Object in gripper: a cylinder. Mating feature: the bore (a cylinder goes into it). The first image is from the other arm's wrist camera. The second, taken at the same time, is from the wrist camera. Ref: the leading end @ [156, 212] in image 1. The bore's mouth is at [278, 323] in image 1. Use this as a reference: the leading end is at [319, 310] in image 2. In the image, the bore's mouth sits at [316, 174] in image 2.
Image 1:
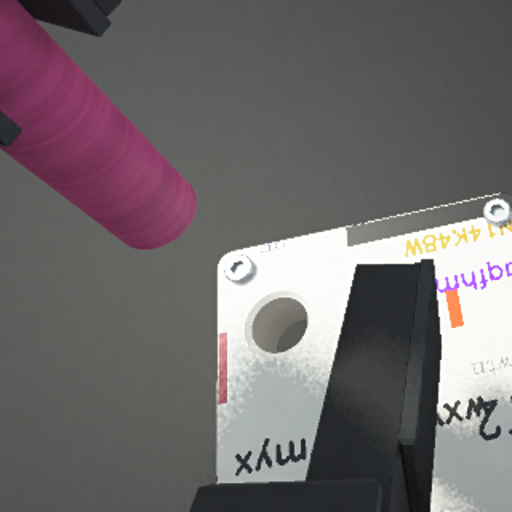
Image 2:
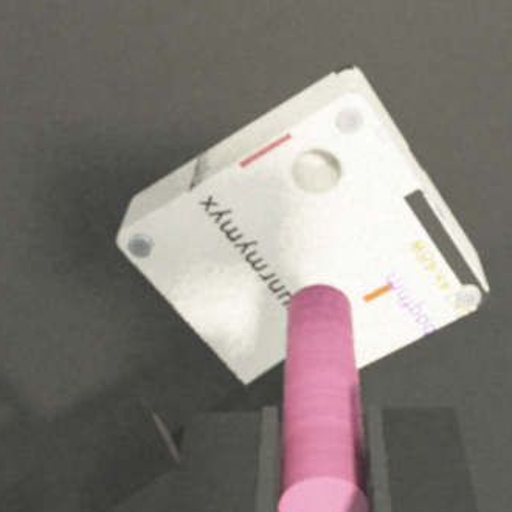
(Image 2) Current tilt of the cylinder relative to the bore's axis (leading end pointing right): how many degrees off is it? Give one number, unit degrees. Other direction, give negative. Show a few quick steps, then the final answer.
Leading end at [319, 310]
30 mm back along its center line: [322, 423]
If it were straight, that would be at [322, 423]
The difference has a component of 0.4 px left
At about 6.44 px/mm, that's 0.4 / 6.44 = 0.1 mm
Its tail end leans asin(0.1 / 30) = 0° that way
Answer: 0

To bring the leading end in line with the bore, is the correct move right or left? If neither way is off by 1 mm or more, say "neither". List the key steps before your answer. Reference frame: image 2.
Leading end at [319, 310], bore at [316, 174]
Gap along the axis ≈ 57.4 mm
Pushed straight in, it lands at [316, 174]
Its miss has a component of 0.0 px right
Scale that way ≈ 4.05 px/mm
Offset = 0.0 / 4.05 = 0.0 mm
Answer: neither

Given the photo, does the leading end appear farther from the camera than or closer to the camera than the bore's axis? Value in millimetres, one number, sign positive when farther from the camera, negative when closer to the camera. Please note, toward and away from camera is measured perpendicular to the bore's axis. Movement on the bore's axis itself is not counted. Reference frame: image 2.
-0.1

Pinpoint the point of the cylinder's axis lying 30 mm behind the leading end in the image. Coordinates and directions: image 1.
[33, 101]

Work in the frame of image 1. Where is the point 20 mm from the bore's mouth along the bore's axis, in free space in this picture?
[245, 293]

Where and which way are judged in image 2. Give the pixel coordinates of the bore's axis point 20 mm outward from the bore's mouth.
[317, 213]

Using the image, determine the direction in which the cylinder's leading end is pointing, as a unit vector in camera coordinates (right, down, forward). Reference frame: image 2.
[-0.03, -0.53, 0.85]

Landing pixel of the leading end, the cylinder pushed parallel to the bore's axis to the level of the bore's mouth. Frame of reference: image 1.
[278, 323]
